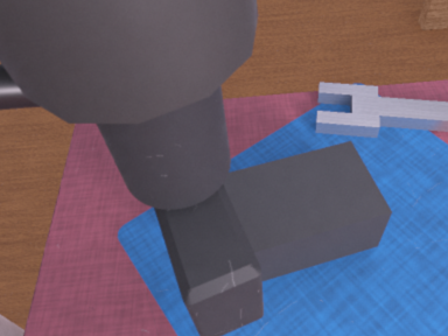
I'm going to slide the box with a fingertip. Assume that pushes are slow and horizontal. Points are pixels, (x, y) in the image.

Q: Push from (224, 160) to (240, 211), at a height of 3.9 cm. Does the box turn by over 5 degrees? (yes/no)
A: yes
